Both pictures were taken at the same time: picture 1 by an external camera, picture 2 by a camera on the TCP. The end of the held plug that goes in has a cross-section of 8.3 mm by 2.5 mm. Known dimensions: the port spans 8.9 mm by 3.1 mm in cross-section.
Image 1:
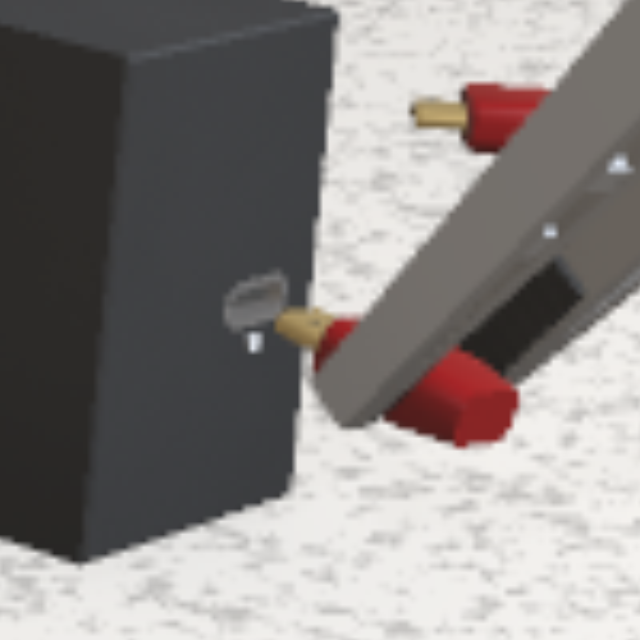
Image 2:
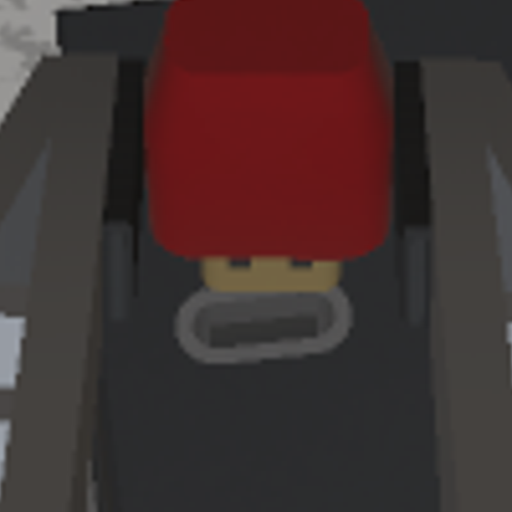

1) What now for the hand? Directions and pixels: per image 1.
Tilt the held plug's back end 10 degrees up in the image and 3 degrees closer to the camera, pivoting on its tip. Twist it 8 degrees counterclockwise, as seen from its back end. Move the held plug 1 mm up in the image. Then guide it straight in.
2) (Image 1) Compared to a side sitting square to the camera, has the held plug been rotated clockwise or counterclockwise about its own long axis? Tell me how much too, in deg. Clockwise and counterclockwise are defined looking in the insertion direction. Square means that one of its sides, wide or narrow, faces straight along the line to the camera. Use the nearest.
Can't tell exactly from this view: probably between 0 degrees and 34 degrees counterclockwise. I'd look again from closer, or from another side.
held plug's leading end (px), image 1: (296, 319)
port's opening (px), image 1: (255, 301)
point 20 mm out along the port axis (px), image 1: (416, 347)
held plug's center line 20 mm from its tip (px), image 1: (452, 400)
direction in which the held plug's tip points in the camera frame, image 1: [-0.75, -0.39, 0.54]
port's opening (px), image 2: (263, 320)
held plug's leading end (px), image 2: (271, 276)
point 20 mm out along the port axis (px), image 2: (268, 185)
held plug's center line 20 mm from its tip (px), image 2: (268, 78)
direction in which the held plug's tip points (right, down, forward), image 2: [0.02, 0.61, 0.79]
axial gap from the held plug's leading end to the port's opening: 5 mm
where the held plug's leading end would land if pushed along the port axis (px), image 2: (269, 311)
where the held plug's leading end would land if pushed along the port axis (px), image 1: (252, 307)
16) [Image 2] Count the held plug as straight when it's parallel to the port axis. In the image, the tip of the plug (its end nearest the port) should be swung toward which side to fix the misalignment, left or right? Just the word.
left
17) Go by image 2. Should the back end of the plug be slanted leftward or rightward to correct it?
It should be slanted rightward.
